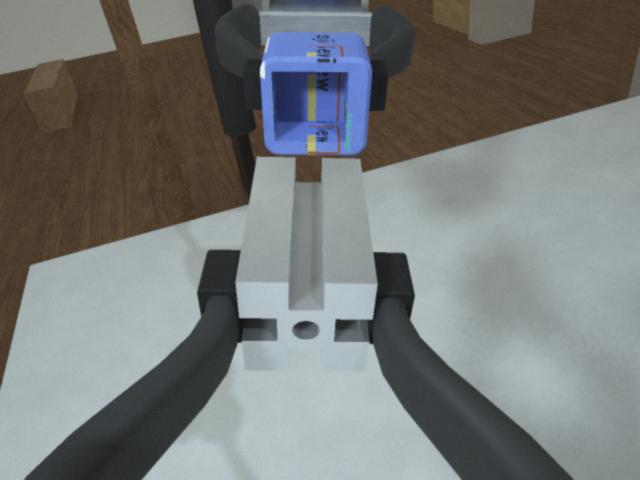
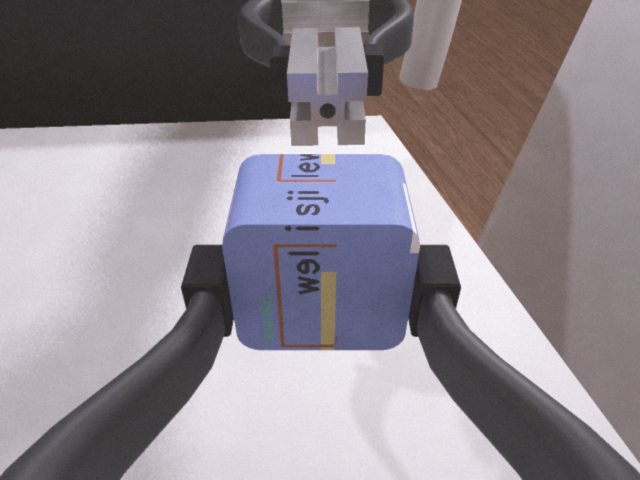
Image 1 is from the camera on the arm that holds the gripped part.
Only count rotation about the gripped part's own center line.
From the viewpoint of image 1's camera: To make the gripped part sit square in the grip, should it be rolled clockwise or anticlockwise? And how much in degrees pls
0.0 degrees
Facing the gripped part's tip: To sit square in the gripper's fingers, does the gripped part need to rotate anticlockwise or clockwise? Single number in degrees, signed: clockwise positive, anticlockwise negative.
0.0
